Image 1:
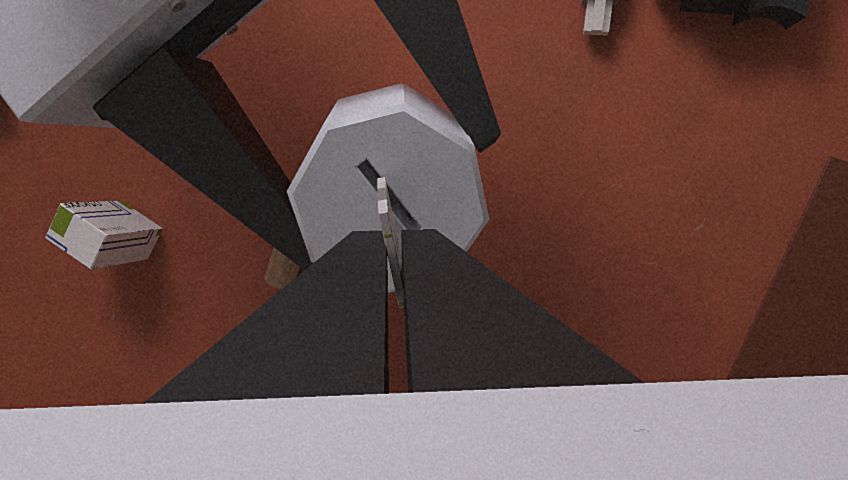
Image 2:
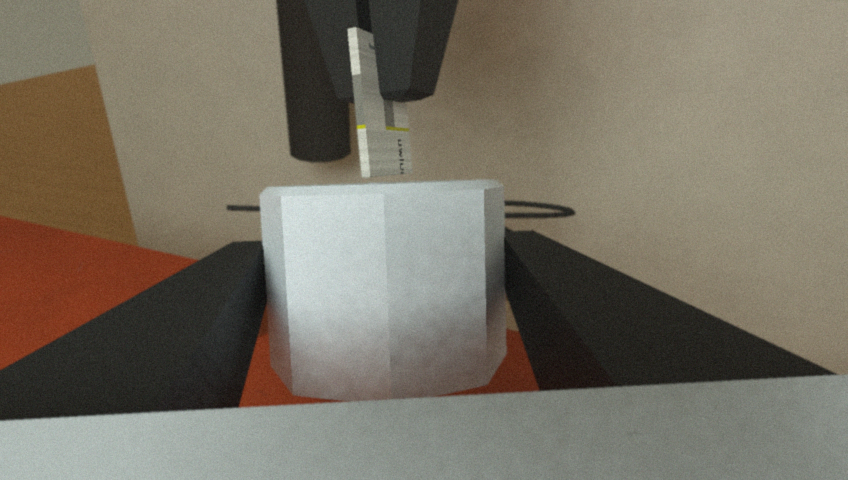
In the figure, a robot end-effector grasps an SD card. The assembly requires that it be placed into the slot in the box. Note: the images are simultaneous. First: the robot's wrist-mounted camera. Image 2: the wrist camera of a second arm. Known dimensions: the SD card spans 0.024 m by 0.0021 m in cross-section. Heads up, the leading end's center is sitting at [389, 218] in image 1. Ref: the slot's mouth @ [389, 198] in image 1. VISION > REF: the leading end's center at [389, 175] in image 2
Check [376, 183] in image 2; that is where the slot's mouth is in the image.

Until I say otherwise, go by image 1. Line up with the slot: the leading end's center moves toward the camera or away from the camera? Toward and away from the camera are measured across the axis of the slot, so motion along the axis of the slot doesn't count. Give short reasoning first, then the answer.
Image 1: leading end at [389, 218], slot at [389, 198]
Image 2: leading end at [389, 175], slot at [376, 183]
Let g be the gap along the axis, d the offset away from image 1's camera, and s the offset to the right in image 1
s ≈ 0.2 mm
In image 1 it looks 5.5 mm out along the axis: 0.31 g + 0.95 d = 5.5
In image 2 it looks 1.8 mm out along the axis: 1.0 g + 0.01 d + 0.01 s = 1.8
Solving: g = 1.7 mm, d = 5.2 mm
Final answer: Toward

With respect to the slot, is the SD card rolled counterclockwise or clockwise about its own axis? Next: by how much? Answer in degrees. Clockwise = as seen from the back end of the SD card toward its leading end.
Clockwise, 26 degrees

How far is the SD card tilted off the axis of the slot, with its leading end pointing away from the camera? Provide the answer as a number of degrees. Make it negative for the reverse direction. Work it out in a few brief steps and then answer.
Leading end at [389, 218]
30 mm back along its center line: [393, 258]
If it were straight, that would be at [388, 262]
The difference has a component of 4.5 px toward the camera
At about 3.92 px/mm, that's 4.5 / 3.92 = 1.1 mm
Its back end leans asin(1.1 / 30) = 2° that way, so its leading end points away from the camera
Final answer: +2

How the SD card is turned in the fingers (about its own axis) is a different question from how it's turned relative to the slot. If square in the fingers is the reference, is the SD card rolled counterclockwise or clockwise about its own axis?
Counterclockwise

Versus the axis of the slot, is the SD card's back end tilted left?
No

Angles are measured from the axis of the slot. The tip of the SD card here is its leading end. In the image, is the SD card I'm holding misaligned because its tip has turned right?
No
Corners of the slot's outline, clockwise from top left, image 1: [356, 166], [366, 159], [421, 229], [411, 236]
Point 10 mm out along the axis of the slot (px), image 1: [389, 210]
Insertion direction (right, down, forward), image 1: [-0.04, -0.39, 0.92]
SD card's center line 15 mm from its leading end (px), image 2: [383, 111]
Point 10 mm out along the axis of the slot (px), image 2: [374, 139]
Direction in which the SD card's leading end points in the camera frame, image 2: [0.08, 0.99, 0.13]
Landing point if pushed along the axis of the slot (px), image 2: [389, 182]
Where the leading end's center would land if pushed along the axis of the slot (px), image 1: [389, 216]
